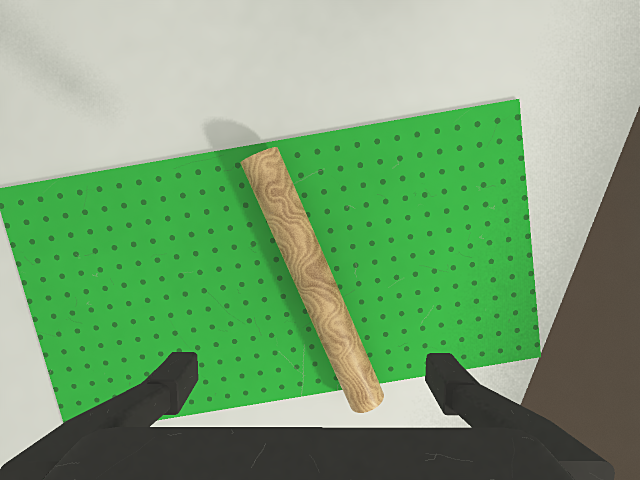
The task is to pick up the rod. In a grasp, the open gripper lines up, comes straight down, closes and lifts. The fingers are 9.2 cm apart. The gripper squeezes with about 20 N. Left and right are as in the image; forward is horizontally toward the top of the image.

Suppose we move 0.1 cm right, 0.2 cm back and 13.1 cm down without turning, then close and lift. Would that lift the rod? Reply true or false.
false
